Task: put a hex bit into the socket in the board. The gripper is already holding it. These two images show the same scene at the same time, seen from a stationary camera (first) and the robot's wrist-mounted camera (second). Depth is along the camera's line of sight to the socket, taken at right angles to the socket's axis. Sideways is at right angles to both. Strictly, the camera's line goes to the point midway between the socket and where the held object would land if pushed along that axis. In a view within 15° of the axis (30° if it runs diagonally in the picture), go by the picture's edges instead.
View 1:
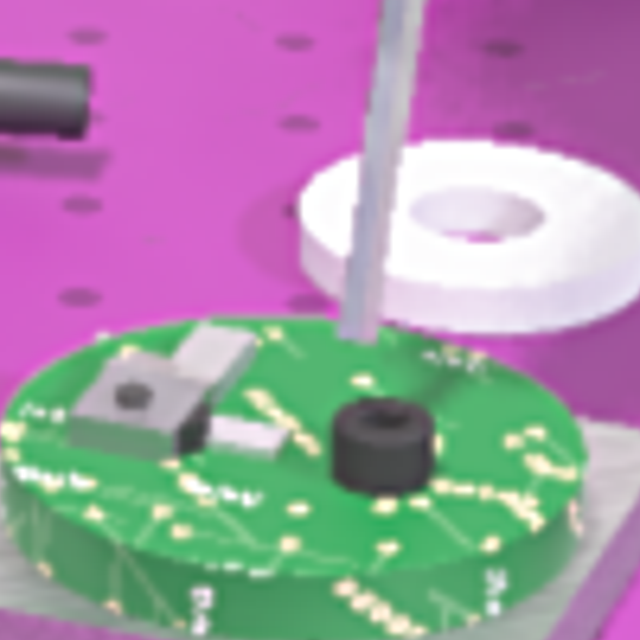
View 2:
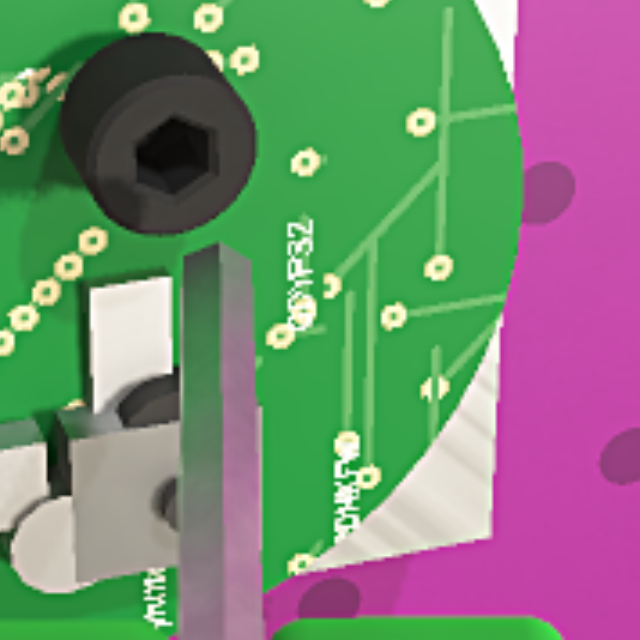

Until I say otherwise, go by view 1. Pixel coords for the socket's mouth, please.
[384, 416]
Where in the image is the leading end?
[356, 340]
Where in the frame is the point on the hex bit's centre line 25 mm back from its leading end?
[397, 39]
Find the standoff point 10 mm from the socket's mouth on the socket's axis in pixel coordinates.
[391, 307]
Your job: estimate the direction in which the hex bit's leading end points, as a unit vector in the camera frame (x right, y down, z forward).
[-0.12, 0.97, 0.22]
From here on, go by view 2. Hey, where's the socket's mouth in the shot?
[174, 160]
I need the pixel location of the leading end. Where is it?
[215, 272]
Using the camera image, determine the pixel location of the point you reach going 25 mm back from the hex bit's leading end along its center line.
[219, 589]
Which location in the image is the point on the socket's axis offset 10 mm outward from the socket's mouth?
[238, 256]
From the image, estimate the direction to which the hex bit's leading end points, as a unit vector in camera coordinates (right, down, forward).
[0.02, -0.53, 0.84]
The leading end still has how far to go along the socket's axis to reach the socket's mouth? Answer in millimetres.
6.4 mm
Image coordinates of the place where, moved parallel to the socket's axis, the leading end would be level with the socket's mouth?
[176, 210]
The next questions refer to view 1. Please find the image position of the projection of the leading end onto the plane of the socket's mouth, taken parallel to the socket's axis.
[352, 411]
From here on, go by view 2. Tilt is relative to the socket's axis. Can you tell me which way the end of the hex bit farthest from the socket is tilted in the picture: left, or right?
Left
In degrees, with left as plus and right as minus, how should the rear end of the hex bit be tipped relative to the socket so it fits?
-15°
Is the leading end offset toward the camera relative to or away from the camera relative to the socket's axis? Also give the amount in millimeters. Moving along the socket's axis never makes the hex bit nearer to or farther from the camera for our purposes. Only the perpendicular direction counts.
away, 2.5 mm
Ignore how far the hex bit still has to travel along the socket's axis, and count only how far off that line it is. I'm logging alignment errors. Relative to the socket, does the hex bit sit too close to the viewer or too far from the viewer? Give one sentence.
It sits too far from the viewer.
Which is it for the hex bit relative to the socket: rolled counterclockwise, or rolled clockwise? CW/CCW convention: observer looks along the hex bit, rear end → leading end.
clockwise
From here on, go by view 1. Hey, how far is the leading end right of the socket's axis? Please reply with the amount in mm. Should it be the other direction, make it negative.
-2.7
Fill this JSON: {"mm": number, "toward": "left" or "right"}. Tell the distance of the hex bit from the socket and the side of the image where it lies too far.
{"mm": 2.7, "toward": "left"}
